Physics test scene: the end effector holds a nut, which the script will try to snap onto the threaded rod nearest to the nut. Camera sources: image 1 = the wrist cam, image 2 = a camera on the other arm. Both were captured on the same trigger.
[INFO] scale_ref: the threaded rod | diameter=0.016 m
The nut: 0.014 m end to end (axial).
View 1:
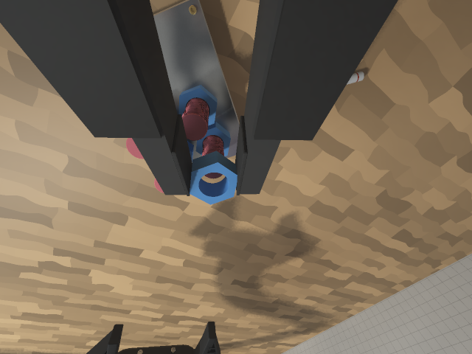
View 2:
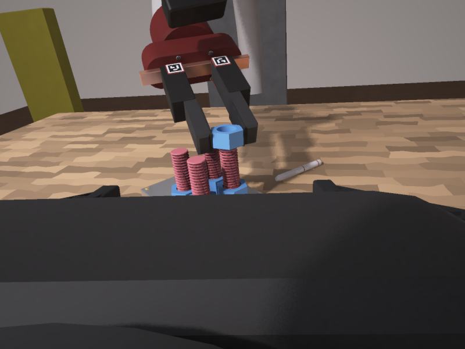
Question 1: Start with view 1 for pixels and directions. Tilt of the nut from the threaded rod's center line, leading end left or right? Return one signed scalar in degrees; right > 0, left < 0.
-2
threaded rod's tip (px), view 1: [213, 169]
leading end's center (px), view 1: [212, 172]
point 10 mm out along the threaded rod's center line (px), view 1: [213, 177]
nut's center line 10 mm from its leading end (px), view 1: [213, 181]
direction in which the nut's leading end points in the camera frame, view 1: [-0.14, -0.56, 0.82]
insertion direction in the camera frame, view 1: [-0.10, -0.56, 0.82]
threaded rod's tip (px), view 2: [228, 147]
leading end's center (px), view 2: [227, 144]
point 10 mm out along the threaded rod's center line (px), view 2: [226, 136]
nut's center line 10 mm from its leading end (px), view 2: [226, 132]
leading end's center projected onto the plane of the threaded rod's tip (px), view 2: [227, 147]
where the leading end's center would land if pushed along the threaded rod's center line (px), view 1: [212, 169]
